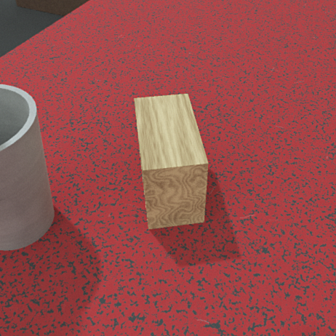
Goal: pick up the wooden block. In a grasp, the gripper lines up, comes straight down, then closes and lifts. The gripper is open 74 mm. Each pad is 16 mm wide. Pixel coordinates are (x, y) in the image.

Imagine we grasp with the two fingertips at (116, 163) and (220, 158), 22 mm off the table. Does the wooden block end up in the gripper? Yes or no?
Yes
